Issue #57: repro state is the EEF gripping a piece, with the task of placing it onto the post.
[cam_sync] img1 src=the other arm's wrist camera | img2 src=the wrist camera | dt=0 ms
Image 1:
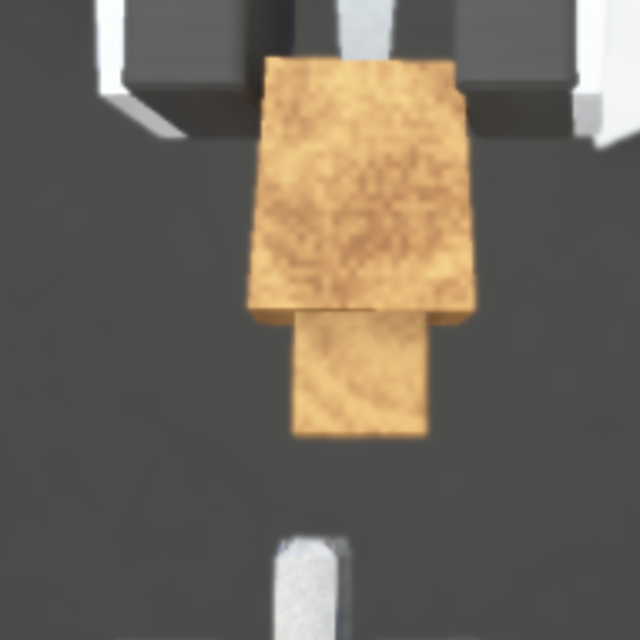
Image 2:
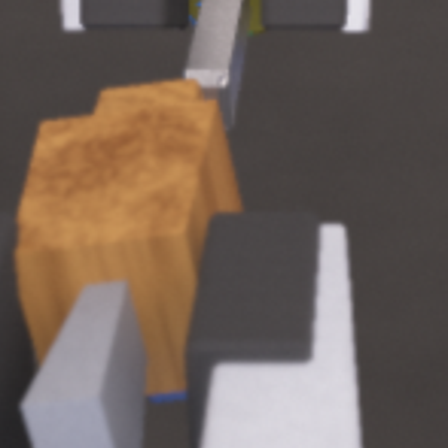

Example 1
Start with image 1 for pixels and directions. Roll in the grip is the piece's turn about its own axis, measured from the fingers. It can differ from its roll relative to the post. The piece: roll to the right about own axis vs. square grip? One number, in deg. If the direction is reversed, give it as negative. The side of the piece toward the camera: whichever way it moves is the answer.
+8
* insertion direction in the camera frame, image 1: [0.00, 0.99, -0.13]
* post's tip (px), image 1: (314, 539)
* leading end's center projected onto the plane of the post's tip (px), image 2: (172, 96)
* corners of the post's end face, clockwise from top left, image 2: (185, 78), (225, 78), (228, 134), (188, 134)
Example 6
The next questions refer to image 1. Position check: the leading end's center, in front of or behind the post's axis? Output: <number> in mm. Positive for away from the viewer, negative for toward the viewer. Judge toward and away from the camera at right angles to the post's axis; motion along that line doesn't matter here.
-1.5
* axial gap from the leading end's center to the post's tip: 6.8 mm
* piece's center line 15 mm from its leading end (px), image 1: (362, 215)
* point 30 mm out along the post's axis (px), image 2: (162, 324)
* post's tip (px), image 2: (207, 106)
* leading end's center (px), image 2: (162, 137)
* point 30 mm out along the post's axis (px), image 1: (321, 100)
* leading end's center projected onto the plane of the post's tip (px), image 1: (357, 540)
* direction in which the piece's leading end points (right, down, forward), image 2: [0.02, -0.37, 0.93]
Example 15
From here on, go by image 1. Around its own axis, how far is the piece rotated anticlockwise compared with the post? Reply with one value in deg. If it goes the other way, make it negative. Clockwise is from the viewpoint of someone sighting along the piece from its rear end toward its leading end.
+9
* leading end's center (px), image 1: (359, 437)
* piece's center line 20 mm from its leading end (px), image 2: (126, 283)
